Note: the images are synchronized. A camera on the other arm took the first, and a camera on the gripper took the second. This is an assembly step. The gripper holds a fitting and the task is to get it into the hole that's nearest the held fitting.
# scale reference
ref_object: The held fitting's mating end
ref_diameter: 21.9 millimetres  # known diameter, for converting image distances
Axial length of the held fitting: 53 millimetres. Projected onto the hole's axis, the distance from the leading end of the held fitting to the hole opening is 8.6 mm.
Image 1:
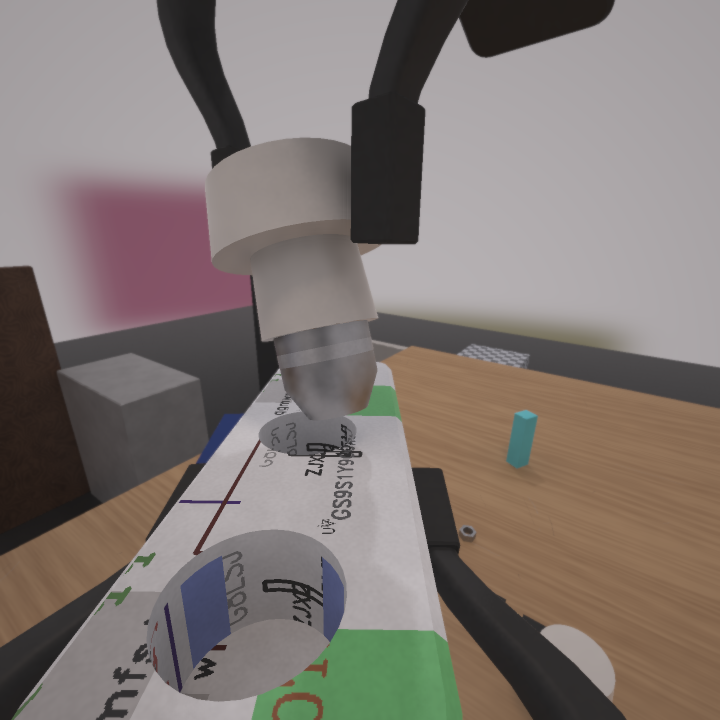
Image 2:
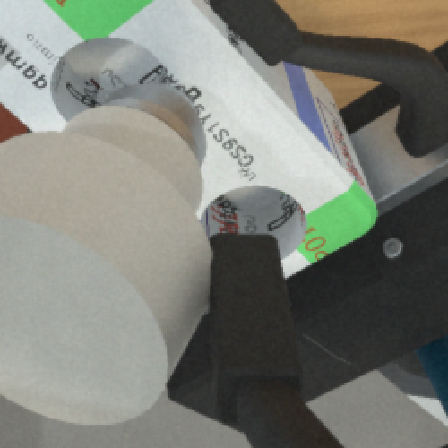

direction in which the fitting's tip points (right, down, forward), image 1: [0.20, 0.98, 0.07]

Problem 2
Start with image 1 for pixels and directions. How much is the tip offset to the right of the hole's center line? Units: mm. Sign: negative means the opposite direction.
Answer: +7.4

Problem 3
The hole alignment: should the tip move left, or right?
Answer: left

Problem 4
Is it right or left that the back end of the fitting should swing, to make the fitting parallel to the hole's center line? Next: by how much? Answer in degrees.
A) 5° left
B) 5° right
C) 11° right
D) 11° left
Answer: C

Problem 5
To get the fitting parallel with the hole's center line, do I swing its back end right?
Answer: yes
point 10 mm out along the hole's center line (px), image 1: (307, 394)
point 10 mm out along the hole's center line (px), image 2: (106, 117)
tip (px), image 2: (162, 114)
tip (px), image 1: (338, 411)
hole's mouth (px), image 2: (110, 90)
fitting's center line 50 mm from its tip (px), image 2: (45, 310)
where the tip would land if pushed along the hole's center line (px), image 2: (163, 91)

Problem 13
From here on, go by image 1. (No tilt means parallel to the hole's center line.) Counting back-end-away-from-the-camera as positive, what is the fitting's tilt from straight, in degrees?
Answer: 14 degrees
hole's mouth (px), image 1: (308, 430)
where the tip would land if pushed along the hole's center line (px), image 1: (338, 444)

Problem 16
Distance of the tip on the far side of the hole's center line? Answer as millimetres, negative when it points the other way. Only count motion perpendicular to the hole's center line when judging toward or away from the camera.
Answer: -8.2
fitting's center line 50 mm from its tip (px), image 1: (292, 195)

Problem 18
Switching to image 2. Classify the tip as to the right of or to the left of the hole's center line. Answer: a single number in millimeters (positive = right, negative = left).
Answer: +11.0
